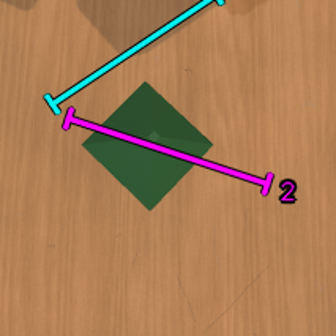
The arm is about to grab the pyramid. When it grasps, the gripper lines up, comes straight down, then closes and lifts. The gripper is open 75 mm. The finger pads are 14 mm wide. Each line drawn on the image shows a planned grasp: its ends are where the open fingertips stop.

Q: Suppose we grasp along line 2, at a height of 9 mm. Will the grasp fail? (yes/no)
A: yes
